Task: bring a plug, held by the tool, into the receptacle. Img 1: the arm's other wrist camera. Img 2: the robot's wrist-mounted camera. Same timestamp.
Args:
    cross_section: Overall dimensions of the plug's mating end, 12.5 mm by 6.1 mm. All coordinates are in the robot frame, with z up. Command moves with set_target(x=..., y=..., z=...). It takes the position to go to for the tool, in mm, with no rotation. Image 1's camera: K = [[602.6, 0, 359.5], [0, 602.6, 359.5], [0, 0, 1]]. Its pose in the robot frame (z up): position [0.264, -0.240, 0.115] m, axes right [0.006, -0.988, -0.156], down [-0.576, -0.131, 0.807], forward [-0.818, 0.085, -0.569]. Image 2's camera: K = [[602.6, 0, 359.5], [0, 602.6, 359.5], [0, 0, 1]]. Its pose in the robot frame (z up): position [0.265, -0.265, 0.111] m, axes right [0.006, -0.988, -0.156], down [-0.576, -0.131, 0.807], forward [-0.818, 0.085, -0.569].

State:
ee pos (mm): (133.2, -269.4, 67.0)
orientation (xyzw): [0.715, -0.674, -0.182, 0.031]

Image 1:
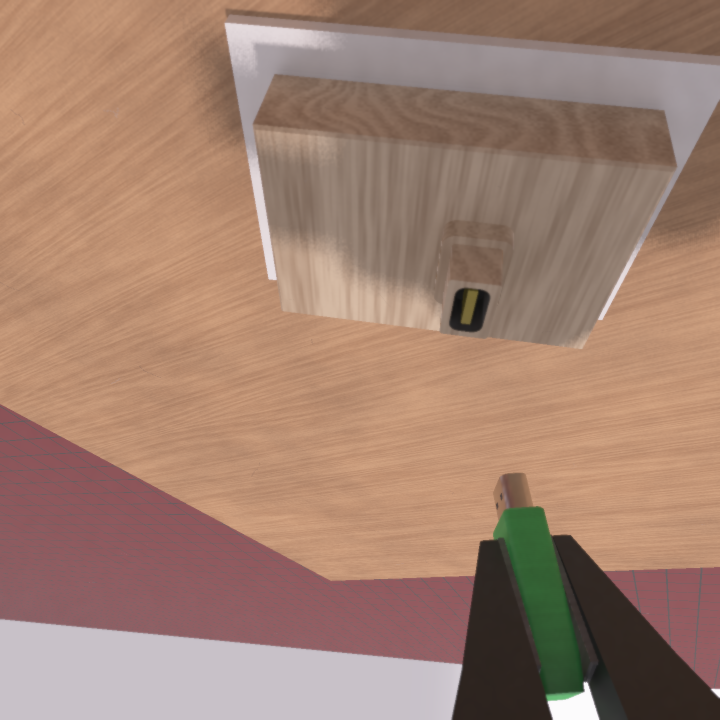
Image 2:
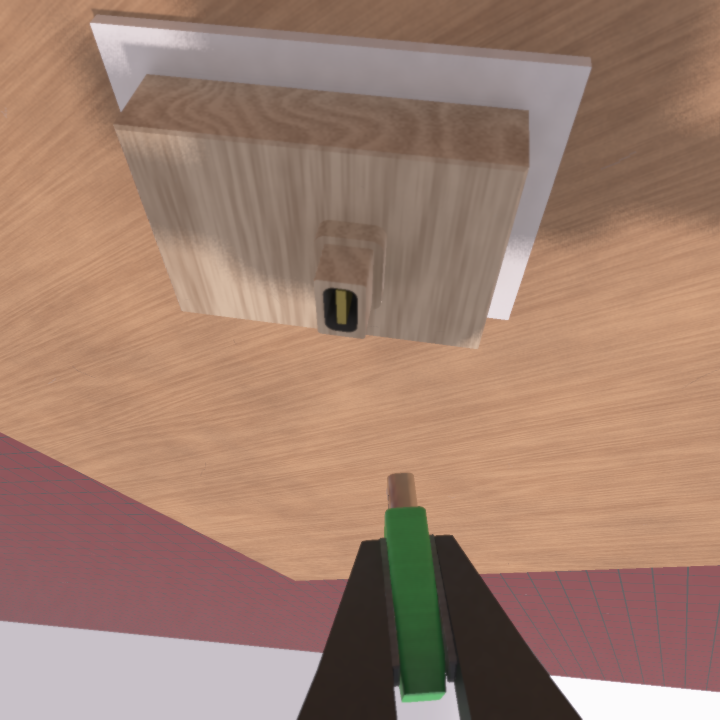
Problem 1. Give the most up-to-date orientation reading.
[0.715, -0.674, -0.182, 0.031]
